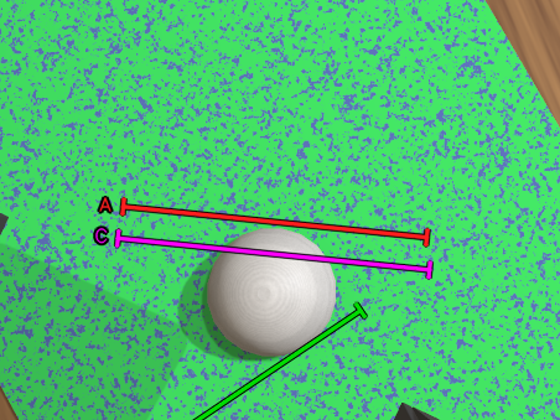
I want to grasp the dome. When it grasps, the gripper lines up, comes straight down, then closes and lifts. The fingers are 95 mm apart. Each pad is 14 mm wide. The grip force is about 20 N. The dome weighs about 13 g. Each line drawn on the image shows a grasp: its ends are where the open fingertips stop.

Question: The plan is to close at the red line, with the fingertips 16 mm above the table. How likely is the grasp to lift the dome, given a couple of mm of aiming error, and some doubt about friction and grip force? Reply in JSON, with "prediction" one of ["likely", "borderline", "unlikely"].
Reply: {"prediction": "unlikely"}
